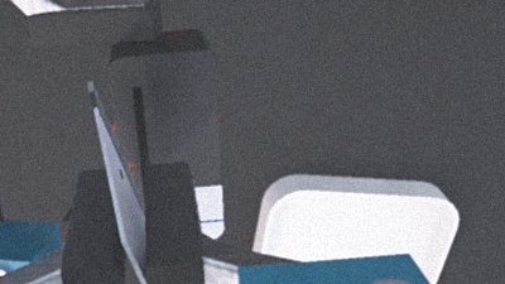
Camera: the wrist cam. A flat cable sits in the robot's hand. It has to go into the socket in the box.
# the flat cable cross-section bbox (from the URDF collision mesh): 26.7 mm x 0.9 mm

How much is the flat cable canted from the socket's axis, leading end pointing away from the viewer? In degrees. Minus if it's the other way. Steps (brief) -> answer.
Leading end at [115, 142]
30 mm back along its center line: [142, 246]
If it were straight, that would be at [109, 229]
The difference has a component of 18.7 px away from the viewer
At about 5.9 px/mm, that's 18.7 / 5.9 = 3.2 mm
Its back end leans asin(3.2 / 30) = 6° that way, so its leading end points toward the viewer
Final answer: -6

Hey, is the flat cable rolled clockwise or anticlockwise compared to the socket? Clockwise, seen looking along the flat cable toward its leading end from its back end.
Anticlockwise

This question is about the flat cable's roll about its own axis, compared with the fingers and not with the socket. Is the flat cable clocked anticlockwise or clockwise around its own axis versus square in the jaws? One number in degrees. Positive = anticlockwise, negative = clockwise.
13

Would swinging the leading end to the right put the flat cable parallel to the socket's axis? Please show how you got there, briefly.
Leading end at [115, 142]
30 mm back along its center line: [142, 246]
If it were straight, that would be at [109, 229]
The difference has a component of 33.4 px to the right
At about 7.01 px/mm, that's 33.4 / 7.01 = 4.8 mm
Its back end leans asin(4.8 / 30) = 9° that way, so its leading end points to the left
Final answer: Yes

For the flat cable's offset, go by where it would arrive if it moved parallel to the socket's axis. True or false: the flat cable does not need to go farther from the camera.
False

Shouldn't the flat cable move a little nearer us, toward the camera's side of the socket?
No

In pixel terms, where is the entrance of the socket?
[144, 153]

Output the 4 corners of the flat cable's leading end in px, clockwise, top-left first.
[87, 83], [92, 81], [140, 194], [136, 196]

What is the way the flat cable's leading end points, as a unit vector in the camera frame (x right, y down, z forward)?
[-0.15, -0.54, 0.83]

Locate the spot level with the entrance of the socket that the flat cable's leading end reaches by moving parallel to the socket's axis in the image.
[117, 128]

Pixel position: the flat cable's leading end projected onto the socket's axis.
[144, 168]

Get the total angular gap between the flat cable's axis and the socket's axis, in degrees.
11°
